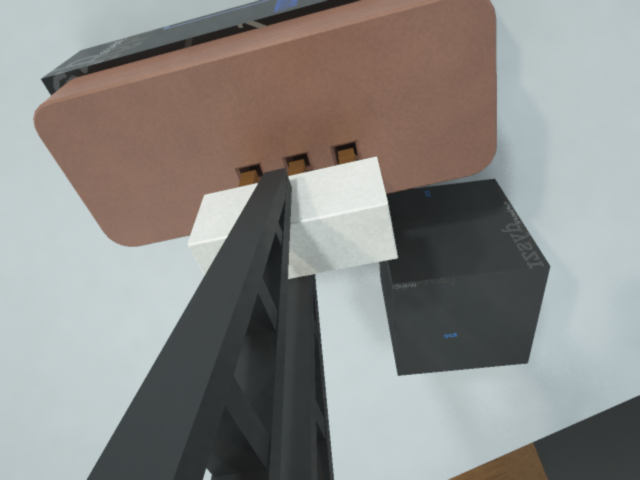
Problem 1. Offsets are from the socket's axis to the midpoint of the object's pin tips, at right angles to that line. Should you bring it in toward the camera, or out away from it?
Out away from it
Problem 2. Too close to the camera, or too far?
Too close.
